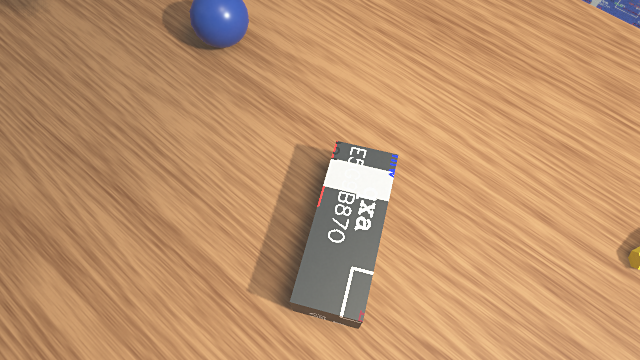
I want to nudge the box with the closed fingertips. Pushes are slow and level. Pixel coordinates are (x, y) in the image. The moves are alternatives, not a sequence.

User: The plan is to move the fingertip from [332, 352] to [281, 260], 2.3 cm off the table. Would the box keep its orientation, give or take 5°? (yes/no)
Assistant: no

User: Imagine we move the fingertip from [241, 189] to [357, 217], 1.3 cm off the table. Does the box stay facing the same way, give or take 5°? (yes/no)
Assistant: no

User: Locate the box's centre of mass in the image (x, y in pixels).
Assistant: [346, 231]

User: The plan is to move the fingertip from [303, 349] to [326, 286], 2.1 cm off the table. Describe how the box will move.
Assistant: It slides along with almost no turn.

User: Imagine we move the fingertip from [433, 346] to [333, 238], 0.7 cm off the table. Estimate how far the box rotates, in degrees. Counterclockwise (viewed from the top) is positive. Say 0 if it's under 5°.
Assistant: -38

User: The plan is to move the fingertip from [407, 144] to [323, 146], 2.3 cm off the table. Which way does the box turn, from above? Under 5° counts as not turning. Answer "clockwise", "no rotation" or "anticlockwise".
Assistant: anticlockwise

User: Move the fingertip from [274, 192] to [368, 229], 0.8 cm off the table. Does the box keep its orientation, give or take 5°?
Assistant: No

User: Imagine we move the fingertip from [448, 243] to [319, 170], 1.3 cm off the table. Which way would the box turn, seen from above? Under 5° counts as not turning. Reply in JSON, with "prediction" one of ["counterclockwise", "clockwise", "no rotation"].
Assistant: {"prediction": "counterclockwise"}

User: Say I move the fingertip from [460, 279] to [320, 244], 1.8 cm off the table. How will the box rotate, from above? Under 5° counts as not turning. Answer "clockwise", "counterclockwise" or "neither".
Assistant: clockwise
